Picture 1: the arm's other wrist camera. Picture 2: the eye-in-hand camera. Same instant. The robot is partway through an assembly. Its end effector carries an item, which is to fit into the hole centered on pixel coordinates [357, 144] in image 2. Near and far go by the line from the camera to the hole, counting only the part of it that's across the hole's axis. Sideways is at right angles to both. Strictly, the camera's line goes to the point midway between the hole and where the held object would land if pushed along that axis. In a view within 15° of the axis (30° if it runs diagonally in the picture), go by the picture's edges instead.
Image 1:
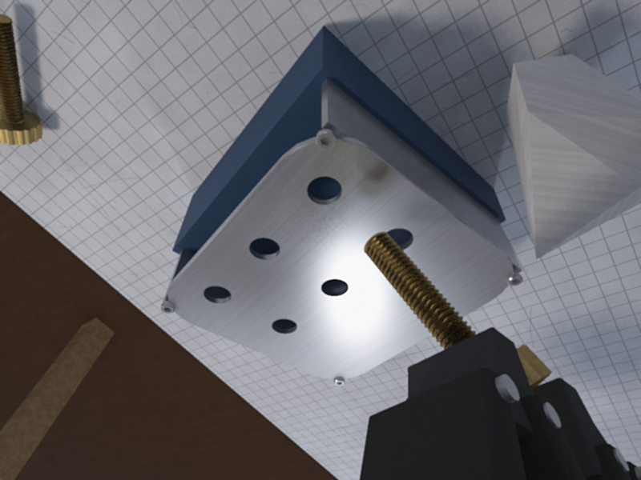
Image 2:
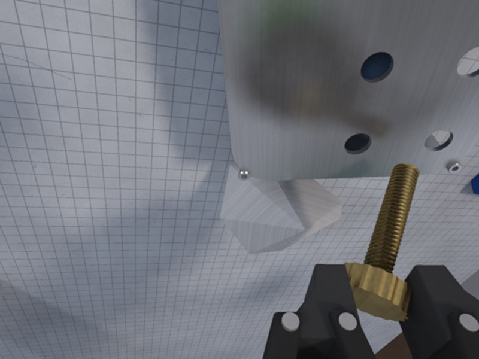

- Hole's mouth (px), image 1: [397, 240]
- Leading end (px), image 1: [375, 242]
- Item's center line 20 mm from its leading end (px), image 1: [414, 288]
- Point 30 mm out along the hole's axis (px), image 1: [409, 305]
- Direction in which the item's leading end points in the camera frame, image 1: [-0.50, -0.67, 0.55]
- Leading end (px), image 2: [406, 170]
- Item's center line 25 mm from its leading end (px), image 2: [391, 220]
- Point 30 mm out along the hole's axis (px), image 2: [379, 192]
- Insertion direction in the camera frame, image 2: [0.01, -0.68, 0.73]
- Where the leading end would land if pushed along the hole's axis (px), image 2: [393, 148]
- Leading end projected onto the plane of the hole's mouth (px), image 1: [371, 213]

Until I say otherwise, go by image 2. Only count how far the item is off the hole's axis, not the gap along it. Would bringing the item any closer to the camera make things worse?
No

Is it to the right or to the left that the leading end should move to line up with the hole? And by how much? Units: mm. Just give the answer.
12.0 mm left

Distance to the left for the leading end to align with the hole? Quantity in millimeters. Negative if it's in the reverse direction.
12.0

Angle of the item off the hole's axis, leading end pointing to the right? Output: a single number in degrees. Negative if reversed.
31.1

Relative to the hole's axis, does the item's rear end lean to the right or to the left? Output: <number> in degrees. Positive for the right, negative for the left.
-31.1
